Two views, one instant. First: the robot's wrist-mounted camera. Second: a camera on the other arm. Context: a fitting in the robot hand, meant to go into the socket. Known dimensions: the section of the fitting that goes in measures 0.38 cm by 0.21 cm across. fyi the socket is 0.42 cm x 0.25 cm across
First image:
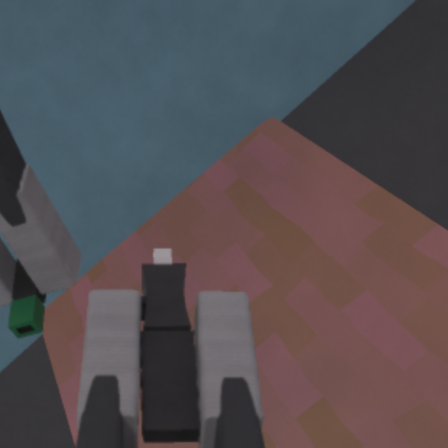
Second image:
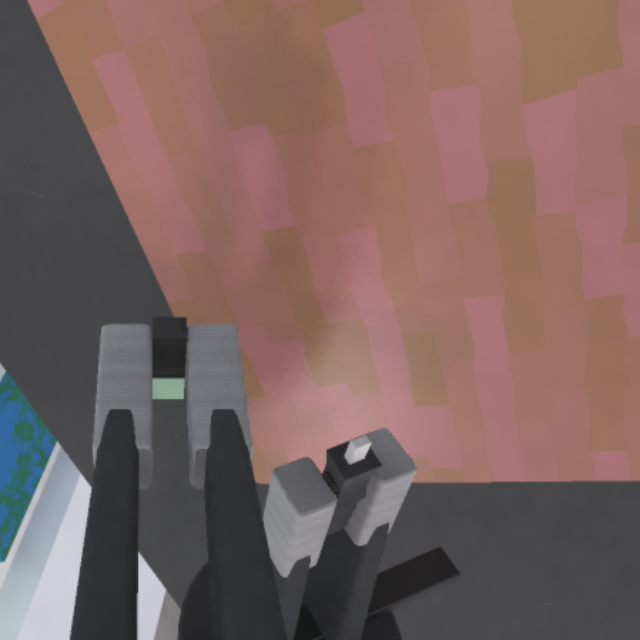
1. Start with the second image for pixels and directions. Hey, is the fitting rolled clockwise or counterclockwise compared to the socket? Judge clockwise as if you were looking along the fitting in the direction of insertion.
Clockwise
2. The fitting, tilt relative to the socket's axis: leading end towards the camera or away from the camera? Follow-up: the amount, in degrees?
0 deg
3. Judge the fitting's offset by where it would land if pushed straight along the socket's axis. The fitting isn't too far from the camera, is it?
No, it isn't.
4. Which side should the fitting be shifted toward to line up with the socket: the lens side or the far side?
the far side
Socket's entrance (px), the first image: (25, 329)
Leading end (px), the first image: (162, 251)
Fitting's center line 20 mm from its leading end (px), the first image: (165, 324)
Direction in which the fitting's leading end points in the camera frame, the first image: [-0.02, -0.73, 0.69]
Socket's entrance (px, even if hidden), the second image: (167, 388)
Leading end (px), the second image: (361, 441)
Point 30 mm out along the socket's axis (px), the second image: (165, 452)
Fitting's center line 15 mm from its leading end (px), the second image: (346, 473)
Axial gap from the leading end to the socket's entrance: 0 mm
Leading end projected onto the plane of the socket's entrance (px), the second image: (361, 441)
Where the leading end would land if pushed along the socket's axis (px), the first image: (162, 251)
